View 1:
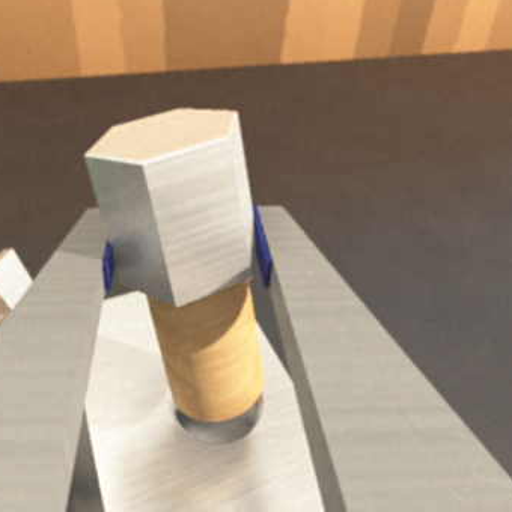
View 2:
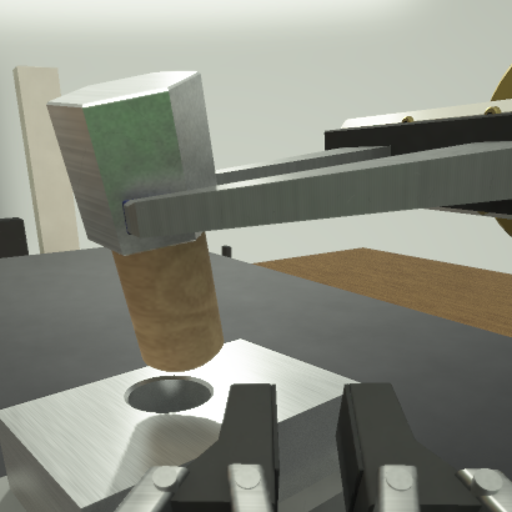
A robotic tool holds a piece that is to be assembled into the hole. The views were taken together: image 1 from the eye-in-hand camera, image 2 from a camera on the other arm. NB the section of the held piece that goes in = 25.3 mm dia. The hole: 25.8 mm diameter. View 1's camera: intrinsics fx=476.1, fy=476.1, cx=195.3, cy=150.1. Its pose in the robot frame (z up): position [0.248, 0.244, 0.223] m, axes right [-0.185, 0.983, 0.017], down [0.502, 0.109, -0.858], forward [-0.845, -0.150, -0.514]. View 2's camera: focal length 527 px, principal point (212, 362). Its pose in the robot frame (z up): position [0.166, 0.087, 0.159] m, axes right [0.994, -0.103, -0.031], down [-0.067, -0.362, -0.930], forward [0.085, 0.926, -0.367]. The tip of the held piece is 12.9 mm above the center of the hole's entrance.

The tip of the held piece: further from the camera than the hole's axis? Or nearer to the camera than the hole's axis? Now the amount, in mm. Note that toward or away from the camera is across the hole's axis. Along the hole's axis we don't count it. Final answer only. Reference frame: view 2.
further, 1.2 mm

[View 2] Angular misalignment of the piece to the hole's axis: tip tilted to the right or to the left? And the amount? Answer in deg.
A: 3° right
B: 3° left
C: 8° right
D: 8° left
C

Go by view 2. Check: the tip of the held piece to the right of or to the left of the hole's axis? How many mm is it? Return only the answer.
right, 5.2 mm

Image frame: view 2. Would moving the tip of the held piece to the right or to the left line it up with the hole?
left

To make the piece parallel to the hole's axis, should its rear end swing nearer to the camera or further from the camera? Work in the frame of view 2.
further

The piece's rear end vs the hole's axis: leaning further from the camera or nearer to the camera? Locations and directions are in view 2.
nearer

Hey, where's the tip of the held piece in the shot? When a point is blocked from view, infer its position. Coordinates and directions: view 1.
(218, 385)

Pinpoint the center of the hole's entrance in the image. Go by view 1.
(215, 395)

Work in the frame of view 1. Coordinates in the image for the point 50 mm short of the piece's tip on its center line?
(183, 223)

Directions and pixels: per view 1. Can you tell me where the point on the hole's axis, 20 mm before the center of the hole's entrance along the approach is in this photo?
(218, 351)

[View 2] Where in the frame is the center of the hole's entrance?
(169, 392)

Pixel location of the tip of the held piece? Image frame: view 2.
(183, 351)

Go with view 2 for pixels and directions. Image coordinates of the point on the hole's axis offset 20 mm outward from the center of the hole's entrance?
(165, 331)

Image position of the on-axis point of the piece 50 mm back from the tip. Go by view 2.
(146, 188)

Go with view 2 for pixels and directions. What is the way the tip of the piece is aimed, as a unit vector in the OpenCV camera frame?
[0.16, 0.80, 0.58]

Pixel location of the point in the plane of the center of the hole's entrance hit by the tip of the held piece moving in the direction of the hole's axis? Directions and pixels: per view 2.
(185, 389)

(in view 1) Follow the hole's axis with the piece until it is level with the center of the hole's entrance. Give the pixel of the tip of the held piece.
(216, 413)

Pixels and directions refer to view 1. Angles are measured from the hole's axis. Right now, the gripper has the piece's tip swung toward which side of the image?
Right

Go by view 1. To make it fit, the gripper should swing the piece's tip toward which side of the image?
Left
